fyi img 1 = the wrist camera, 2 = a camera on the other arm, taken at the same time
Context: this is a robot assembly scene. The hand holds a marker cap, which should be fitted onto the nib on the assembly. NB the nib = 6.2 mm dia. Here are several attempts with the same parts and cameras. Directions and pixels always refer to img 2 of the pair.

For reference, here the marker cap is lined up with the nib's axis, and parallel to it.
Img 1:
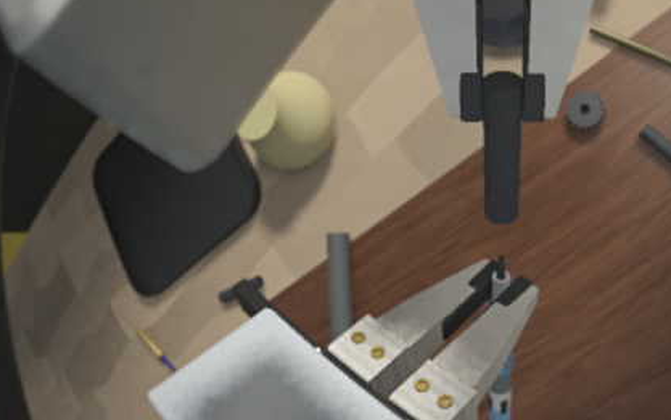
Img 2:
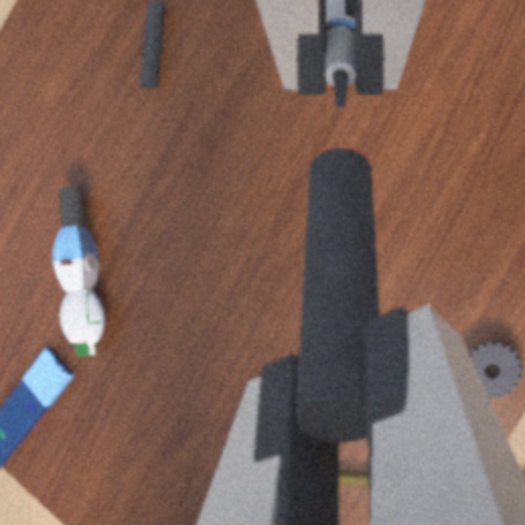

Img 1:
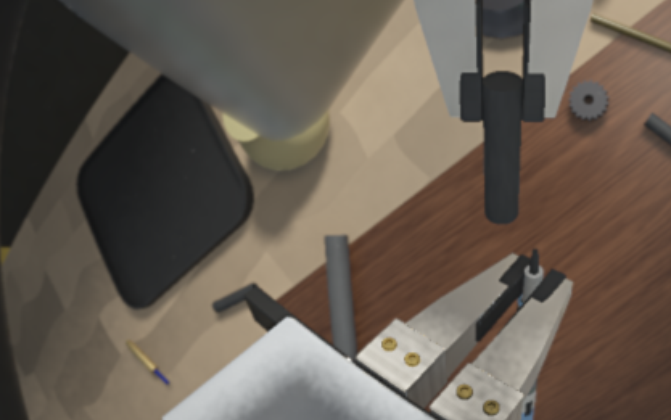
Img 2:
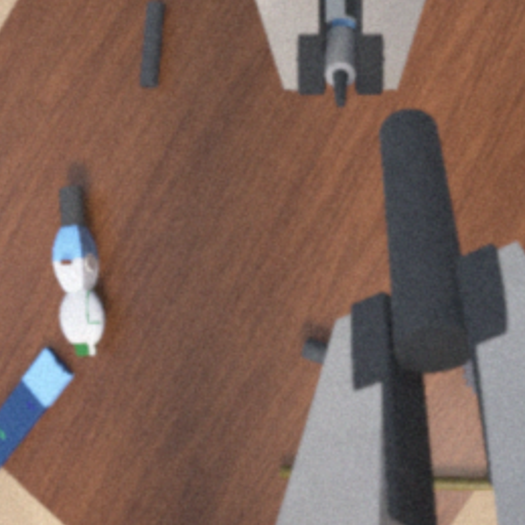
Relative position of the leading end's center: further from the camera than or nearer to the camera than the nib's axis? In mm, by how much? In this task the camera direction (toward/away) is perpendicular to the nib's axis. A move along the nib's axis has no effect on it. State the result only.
0 mm
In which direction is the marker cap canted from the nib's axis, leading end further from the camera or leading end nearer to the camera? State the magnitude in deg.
0°
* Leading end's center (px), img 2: (408, 131)
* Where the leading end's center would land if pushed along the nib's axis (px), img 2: (404, 98)
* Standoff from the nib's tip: 10 mm
